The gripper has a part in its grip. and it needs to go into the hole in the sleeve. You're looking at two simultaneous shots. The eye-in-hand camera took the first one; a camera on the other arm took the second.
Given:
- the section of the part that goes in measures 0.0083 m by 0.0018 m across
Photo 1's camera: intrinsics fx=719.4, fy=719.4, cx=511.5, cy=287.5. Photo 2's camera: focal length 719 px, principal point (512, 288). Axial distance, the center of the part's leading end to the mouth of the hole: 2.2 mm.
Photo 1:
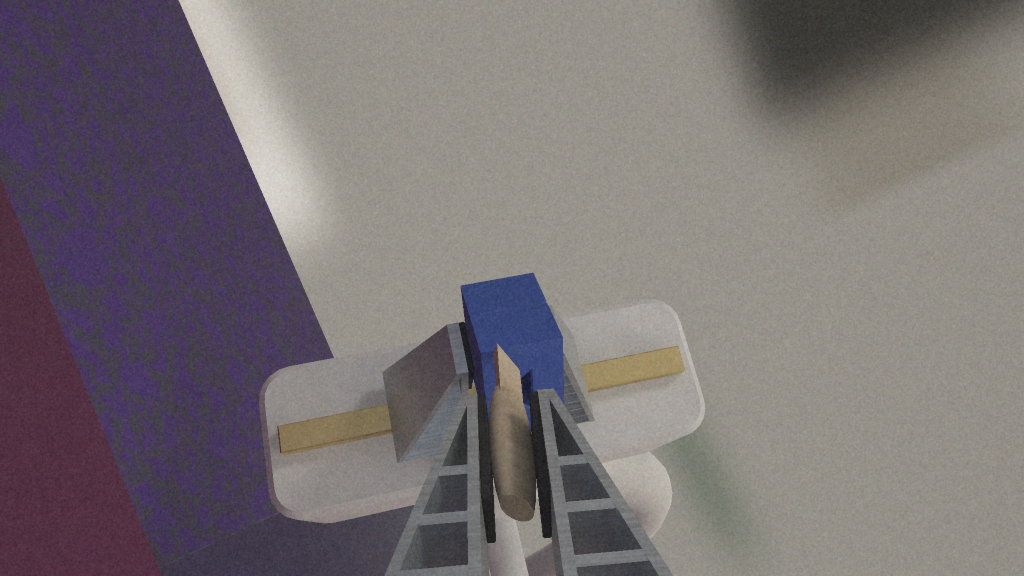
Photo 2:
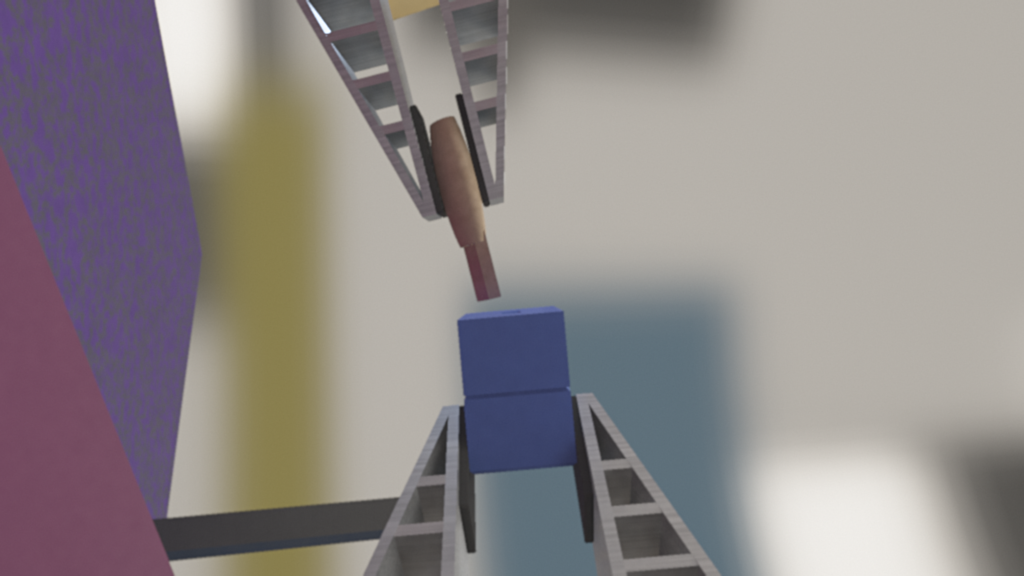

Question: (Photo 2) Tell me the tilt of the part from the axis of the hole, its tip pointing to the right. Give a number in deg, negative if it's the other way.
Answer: 9

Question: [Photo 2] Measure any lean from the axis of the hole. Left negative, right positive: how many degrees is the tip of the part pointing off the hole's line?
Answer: 9°

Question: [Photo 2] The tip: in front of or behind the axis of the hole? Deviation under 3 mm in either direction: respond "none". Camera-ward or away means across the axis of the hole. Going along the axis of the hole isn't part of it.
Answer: Behind

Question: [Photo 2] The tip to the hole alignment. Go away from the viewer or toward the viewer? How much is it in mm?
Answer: Toward, 11.9 mm

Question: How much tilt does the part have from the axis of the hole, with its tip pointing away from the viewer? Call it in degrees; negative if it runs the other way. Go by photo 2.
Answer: 1

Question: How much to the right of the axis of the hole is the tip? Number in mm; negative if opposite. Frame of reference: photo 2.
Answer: -3.8

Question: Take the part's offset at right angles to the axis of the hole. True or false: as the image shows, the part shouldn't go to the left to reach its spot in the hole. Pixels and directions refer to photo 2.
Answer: True

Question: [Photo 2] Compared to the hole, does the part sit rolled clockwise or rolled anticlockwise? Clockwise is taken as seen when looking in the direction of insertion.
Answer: Anticlockwise

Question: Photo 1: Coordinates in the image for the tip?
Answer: (504, 358)

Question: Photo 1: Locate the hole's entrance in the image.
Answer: (525, 391)

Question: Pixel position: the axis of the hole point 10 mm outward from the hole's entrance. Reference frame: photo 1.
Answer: (537, 426)

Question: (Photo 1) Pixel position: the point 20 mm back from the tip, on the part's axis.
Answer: (511, 438)

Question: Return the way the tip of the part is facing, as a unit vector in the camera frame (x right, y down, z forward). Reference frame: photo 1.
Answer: [-0.06, -0.60, 0.80]

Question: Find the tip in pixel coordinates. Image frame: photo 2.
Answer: (487, 299)

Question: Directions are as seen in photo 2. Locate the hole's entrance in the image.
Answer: (510, 312)

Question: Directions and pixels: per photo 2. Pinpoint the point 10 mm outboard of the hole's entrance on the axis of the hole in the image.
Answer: (504, 254)

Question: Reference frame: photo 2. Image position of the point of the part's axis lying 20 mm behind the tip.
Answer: (460, 195)

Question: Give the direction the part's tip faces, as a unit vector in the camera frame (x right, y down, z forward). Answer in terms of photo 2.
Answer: [0.25, 0.97, 0.03]

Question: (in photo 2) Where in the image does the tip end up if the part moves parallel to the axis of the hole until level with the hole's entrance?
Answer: (488, 311)

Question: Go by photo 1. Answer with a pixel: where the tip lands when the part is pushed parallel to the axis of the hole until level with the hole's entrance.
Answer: (502, 351)

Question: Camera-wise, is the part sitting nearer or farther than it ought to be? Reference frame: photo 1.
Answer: nearer
